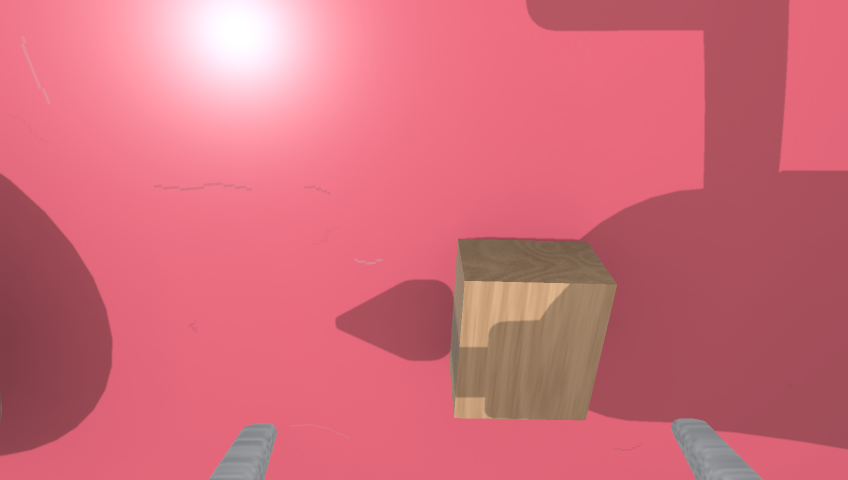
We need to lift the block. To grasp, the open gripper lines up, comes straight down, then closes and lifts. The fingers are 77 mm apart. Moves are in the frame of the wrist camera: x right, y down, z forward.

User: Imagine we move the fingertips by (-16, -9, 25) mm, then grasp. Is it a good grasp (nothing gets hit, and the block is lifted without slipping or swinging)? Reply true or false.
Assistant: false
